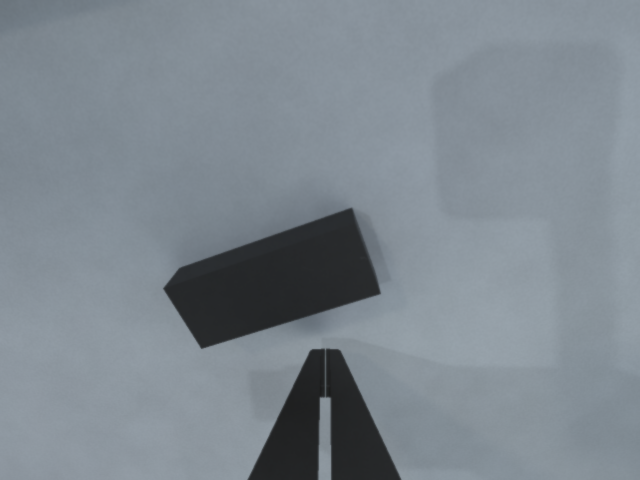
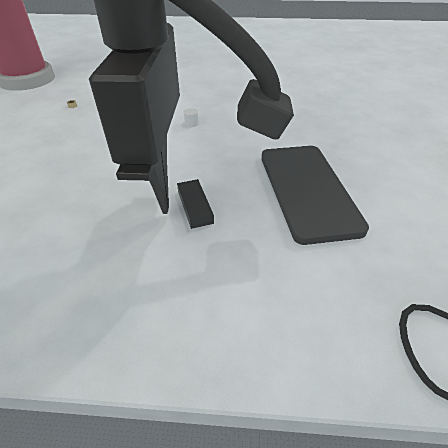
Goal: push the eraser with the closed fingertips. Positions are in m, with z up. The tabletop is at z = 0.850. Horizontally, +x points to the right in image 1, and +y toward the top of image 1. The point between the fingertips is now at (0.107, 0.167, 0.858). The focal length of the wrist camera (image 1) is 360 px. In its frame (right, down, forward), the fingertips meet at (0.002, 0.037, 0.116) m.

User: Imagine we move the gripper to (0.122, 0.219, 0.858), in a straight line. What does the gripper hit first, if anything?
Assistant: The eraser

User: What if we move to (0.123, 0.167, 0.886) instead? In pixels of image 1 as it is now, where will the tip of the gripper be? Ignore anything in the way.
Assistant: (387, 432)

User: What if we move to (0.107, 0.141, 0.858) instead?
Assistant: (324, 411)
